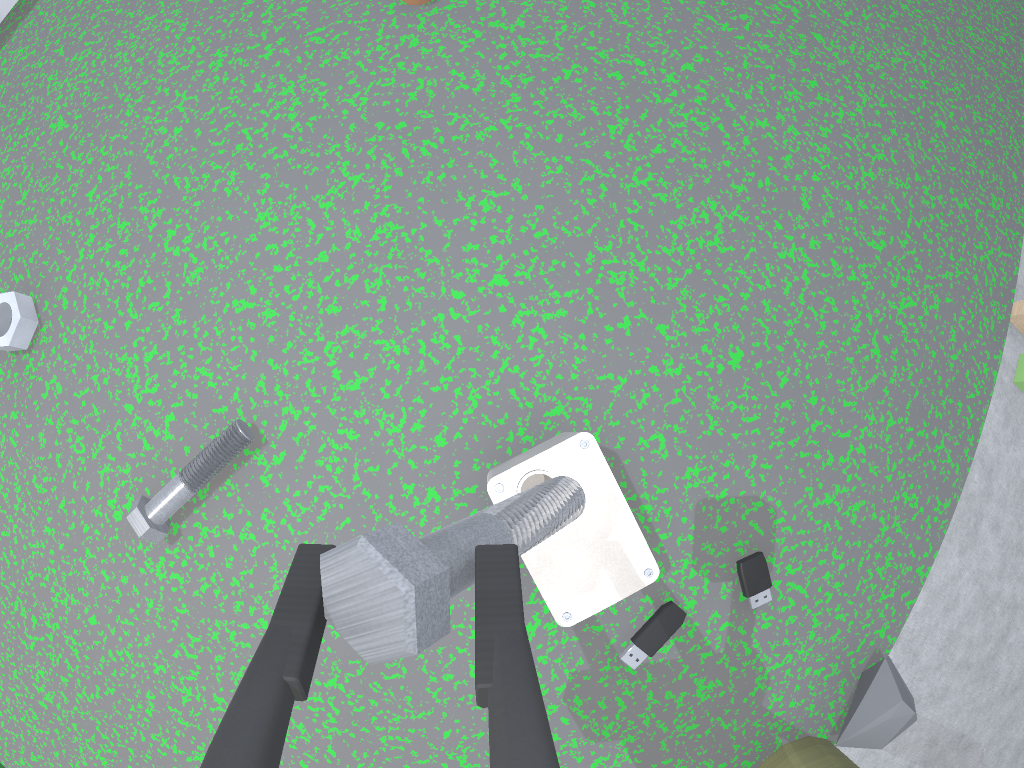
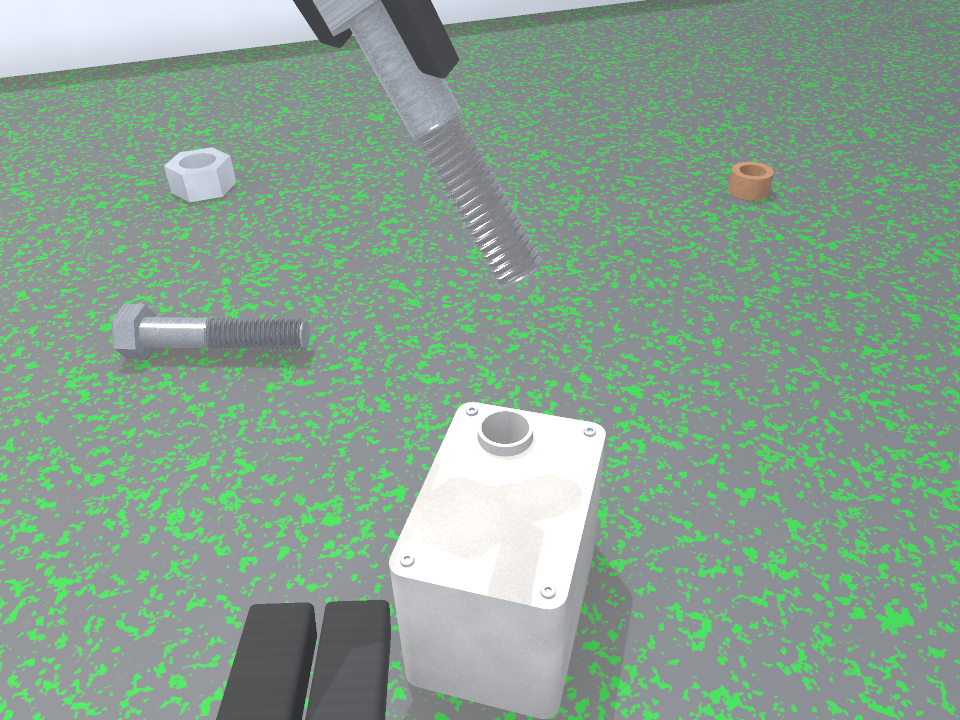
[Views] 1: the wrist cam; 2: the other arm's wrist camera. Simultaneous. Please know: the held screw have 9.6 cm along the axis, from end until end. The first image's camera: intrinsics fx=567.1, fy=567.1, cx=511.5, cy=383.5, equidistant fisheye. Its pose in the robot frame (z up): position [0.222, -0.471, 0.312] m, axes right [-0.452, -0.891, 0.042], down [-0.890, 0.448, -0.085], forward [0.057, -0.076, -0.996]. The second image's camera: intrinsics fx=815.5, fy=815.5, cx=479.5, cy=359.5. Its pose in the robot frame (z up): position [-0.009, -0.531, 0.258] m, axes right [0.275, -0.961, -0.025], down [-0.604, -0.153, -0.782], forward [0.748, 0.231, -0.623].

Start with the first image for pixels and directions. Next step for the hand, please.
Tilt the held screw's tail end 31.5° right and 7.2° toward the top of the picture, pivoting on its tip. Move the held screw 2.9 mm left and 4.3 mm toward the bottom of the picture. Then push it straight in.
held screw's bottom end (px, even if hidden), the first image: (564, 498)
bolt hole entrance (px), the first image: (539, 492)
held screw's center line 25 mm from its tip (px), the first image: (529, 517)
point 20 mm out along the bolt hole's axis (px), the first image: (543, 497)
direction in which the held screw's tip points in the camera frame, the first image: [0.49, -0.05, 0.87]
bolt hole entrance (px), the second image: (505, 427)
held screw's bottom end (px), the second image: (520, 274)
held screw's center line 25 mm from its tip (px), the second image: (479, 201)
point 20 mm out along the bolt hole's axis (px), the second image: (504, 382)
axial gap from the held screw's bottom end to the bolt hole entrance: 60.8 mm
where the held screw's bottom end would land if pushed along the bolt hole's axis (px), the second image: (519, 424)
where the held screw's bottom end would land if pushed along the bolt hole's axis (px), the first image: (545, 482)
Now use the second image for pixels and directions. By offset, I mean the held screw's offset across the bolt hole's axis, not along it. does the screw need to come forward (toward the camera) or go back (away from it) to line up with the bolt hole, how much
forward, 1.3 mm
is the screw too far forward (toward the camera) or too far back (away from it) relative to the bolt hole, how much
too far back, 1.3 mm
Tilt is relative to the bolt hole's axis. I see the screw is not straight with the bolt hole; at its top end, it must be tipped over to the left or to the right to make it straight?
It must be tipped to the right.
